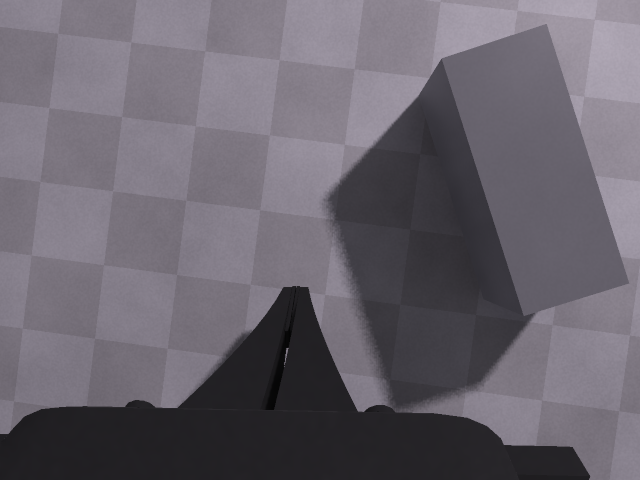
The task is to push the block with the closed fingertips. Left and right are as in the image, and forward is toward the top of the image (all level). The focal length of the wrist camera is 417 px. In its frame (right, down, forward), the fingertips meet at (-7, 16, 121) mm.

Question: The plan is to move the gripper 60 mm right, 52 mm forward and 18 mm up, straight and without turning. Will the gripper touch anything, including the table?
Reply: Yes

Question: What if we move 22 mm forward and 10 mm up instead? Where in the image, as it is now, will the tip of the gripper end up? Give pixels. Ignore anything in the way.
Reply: (293, 216)
